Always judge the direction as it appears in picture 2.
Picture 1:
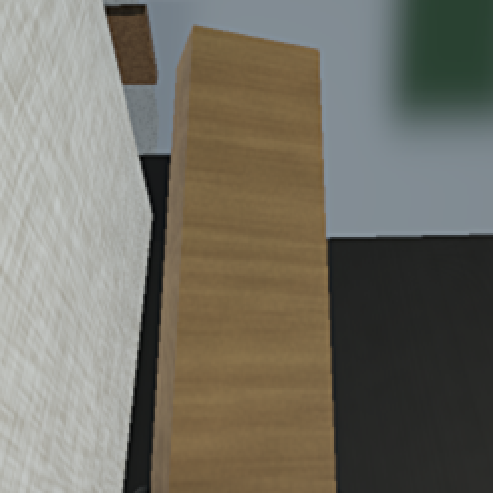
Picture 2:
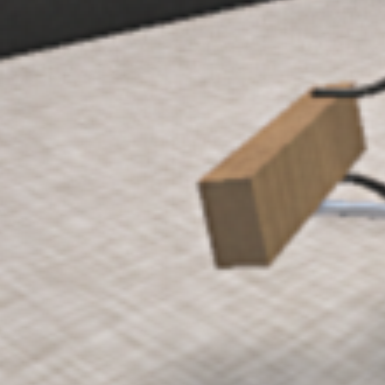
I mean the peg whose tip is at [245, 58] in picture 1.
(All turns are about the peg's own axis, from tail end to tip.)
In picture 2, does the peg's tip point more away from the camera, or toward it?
toward
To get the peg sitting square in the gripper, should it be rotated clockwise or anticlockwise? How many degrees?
18 degrees clockwise
